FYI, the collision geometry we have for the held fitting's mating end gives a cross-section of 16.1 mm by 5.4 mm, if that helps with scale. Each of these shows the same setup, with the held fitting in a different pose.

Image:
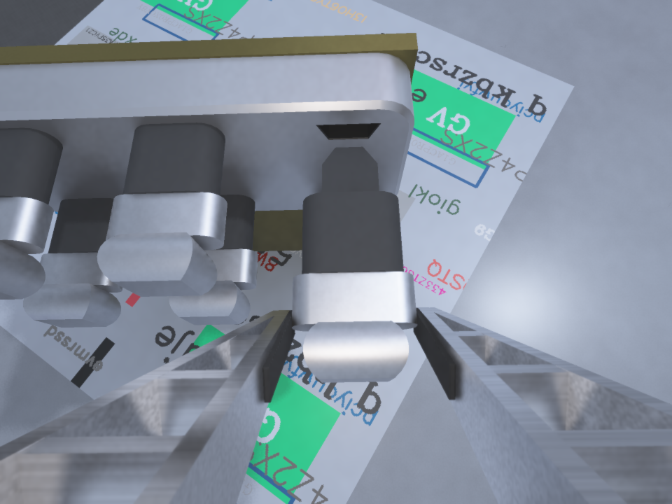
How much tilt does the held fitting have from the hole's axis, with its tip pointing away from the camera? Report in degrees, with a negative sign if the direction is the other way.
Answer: 0.0
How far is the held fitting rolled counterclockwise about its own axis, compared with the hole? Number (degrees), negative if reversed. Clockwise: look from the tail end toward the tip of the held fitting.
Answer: 0.0
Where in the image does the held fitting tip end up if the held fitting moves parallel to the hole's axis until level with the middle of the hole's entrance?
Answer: (348,131)
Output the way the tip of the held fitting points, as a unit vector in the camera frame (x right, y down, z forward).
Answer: [-0.01, -0.94, 0.35]

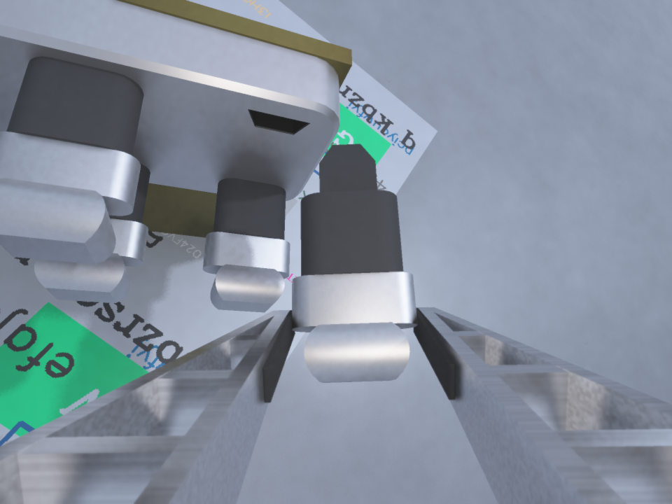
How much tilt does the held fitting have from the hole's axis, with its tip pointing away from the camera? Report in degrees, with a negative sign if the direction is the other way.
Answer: -1.9
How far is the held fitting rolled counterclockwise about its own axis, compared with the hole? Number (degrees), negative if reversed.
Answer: 22.2
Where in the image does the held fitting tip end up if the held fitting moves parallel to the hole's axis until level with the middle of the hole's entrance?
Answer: (345,116)
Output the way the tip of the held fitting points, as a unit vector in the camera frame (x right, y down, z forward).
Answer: [-0.03, -0.95, 0.32]

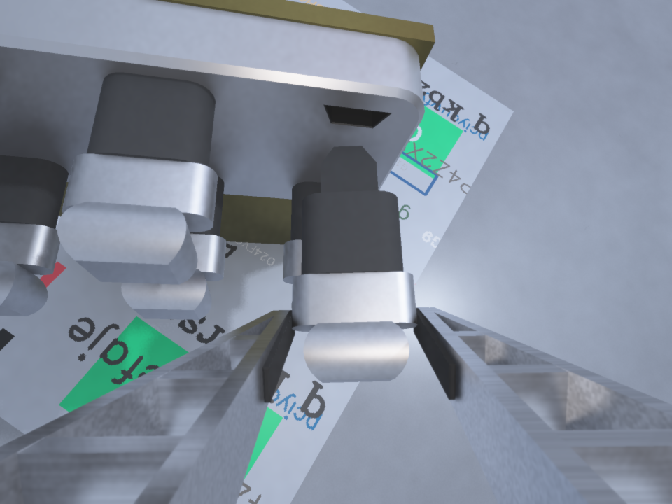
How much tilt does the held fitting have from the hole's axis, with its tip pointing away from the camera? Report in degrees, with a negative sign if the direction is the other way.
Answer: -0.5
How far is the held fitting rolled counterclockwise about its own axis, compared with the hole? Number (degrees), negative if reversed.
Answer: 12.9
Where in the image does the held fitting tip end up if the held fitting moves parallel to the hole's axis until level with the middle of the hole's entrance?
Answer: (347,136)
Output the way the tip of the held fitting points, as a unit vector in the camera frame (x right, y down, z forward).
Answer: [-0.02, -0.94, 0.34]

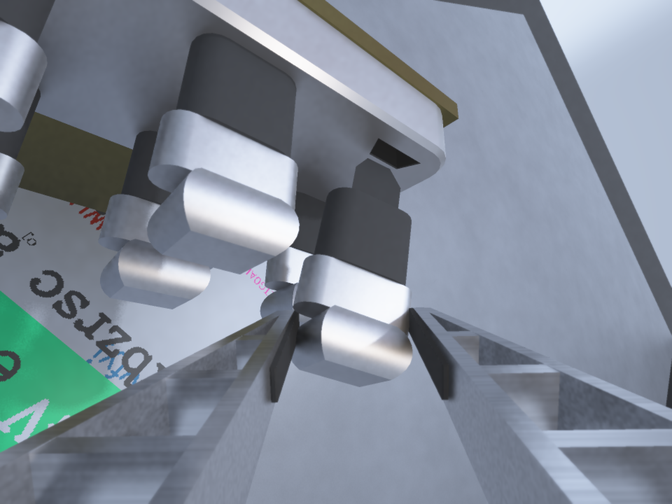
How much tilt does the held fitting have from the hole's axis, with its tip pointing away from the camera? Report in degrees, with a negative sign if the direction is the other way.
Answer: 7.8
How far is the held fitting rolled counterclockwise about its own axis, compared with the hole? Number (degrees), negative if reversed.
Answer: 13.3
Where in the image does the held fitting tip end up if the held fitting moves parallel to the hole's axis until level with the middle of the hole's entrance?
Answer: (376,157)
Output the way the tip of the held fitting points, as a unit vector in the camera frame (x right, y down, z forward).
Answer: [0.17, -0.86, 0.49]

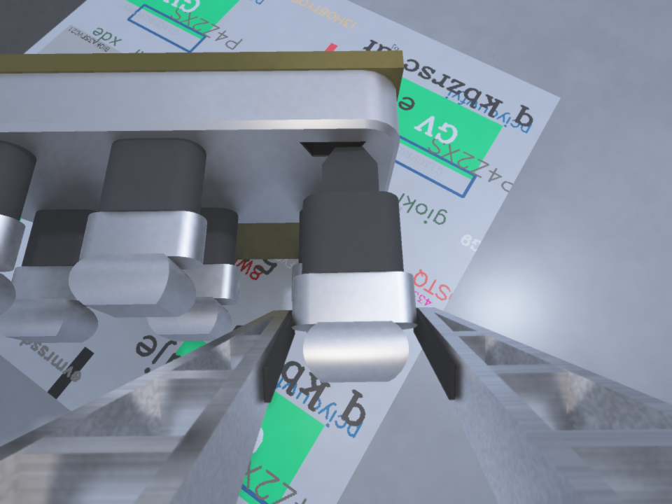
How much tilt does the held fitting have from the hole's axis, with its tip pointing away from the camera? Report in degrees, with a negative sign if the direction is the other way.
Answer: 0.0
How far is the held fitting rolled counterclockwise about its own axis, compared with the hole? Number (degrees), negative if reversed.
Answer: 1.7
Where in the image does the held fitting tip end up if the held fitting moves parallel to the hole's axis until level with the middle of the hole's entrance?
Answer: (349,149)
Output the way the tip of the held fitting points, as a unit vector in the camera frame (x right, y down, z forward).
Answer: [-0.01, -0.94, 0.35]

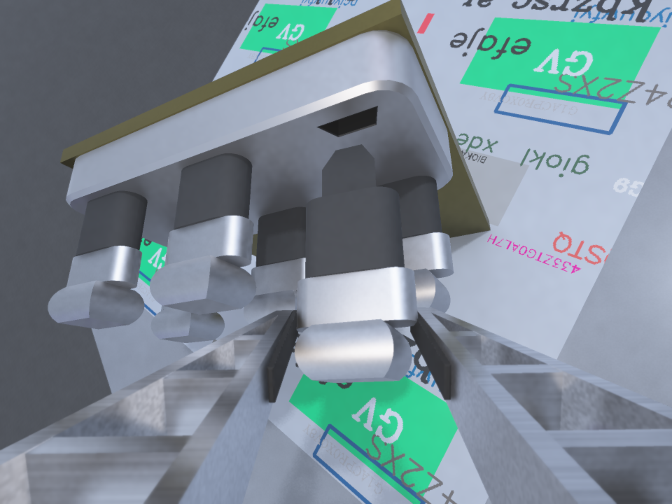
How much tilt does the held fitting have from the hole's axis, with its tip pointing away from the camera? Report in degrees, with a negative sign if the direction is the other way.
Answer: 0.0
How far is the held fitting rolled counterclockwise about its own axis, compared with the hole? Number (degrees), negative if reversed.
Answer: -6.3
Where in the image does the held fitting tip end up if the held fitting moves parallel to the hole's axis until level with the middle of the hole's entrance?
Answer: (349,134)
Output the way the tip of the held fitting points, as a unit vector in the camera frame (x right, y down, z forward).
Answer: [-0.01, -0.94, 0.35]
